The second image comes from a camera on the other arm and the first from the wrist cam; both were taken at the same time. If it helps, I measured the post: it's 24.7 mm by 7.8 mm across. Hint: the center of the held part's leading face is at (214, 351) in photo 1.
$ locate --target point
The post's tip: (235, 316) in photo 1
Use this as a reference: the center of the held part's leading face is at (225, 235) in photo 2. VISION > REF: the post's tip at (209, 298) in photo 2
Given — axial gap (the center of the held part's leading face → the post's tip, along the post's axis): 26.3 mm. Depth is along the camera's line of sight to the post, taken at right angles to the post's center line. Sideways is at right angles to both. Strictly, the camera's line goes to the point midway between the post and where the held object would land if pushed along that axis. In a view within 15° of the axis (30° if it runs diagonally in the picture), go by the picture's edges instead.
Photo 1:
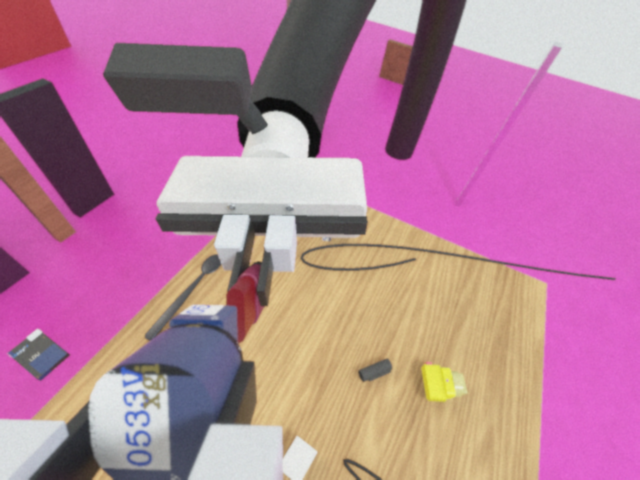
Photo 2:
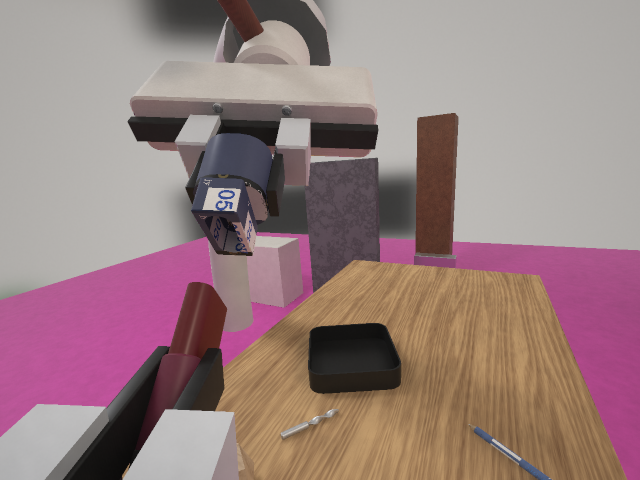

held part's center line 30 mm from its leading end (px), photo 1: (171, 404)
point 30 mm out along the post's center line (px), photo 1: (210, 351)
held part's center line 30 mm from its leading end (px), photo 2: (238, 175)
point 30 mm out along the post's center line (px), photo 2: (226, 225)
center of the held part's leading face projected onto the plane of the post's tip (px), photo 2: (210, 300)
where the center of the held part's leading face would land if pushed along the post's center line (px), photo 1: (236, 320)

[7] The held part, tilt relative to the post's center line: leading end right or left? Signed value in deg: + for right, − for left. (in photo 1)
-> 0

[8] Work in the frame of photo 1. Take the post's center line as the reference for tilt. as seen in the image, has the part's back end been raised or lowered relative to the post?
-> it's been raised.

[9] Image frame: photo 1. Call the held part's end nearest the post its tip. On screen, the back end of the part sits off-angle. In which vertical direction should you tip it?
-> Down

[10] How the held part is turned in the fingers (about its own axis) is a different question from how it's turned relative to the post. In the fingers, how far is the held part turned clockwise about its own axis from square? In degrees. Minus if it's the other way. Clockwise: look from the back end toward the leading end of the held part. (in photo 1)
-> 0

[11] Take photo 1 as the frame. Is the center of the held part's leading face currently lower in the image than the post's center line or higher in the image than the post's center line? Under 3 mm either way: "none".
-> none
